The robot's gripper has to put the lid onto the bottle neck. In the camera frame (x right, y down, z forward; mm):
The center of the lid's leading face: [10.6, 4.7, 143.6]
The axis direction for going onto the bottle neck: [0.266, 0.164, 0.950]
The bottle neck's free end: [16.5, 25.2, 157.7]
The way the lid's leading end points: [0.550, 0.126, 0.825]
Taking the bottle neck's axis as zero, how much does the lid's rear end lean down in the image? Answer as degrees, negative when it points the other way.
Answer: 1
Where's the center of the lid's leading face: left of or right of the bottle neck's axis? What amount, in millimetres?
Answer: 1.0 mm left
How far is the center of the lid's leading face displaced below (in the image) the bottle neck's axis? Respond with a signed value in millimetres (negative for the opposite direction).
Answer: -17.9
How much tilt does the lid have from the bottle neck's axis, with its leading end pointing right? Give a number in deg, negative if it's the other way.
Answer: 18
